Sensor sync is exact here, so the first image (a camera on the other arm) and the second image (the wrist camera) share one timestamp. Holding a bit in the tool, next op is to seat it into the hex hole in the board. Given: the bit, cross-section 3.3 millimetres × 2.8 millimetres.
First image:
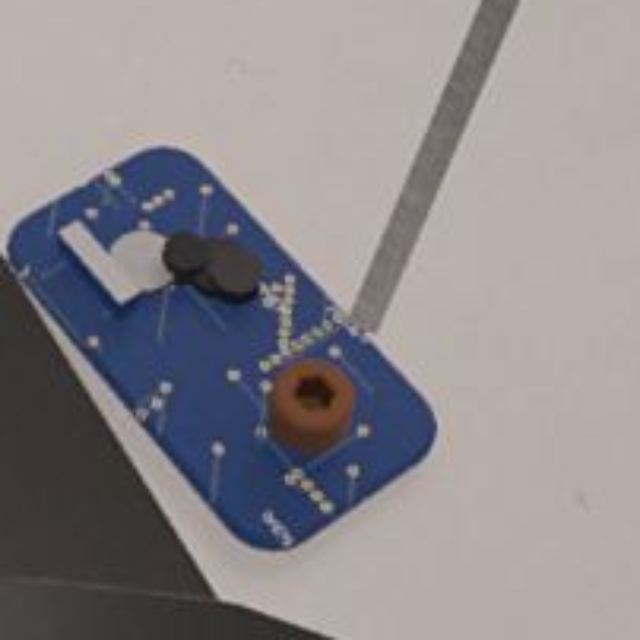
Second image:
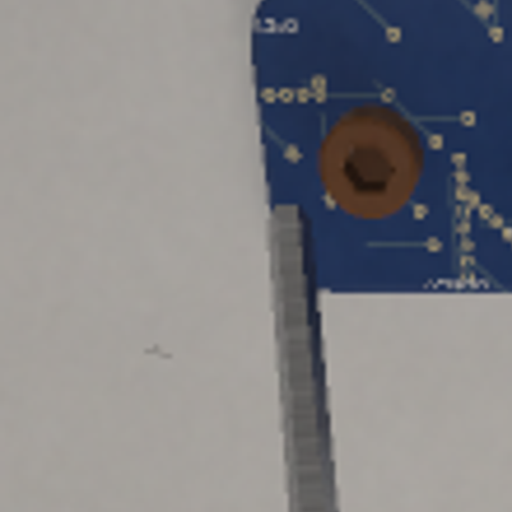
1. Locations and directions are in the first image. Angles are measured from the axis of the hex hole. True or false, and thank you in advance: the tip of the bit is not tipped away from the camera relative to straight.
True

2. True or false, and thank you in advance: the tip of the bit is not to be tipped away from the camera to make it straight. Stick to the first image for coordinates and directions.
False

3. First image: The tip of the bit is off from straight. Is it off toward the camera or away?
toward

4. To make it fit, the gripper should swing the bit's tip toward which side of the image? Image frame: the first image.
Right

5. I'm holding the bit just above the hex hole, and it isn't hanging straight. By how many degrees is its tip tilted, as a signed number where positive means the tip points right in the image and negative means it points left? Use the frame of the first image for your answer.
-6.1°

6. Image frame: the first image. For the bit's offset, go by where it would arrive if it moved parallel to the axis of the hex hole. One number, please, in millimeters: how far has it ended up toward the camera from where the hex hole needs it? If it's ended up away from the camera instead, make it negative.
+2.0 mm

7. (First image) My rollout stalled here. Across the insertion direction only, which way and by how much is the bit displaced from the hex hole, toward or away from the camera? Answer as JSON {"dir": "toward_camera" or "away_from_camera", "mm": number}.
{"dir": "toward_camera", "mm": 2.0}

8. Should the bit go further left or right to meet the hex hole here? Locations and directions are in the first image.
left

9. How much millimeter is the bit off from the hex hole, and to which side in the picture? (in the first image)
2.5 mm to the right
